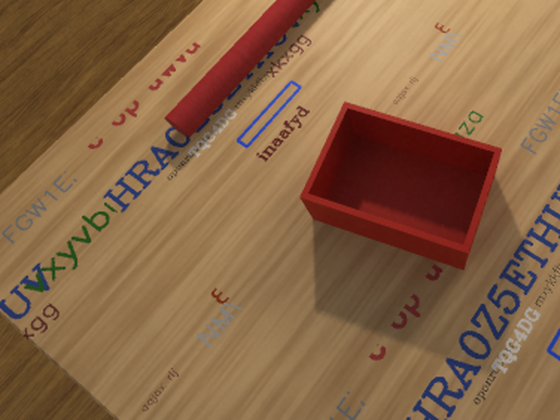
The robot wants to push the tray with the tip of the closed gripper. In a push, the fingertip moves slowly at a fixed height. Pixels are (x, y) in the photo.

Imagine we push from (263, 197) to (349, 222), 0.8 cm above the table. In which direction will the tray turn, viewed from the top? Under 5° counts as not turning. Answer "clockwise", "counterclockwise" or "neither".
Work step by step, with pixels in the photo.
In the photo, it goes mostly right.
The center of mass is at (404, 188).
The push's line passes below the center of mass.
Pushing right, below the center of mass, turns it counterclockwise.
Answer: counterclockwise
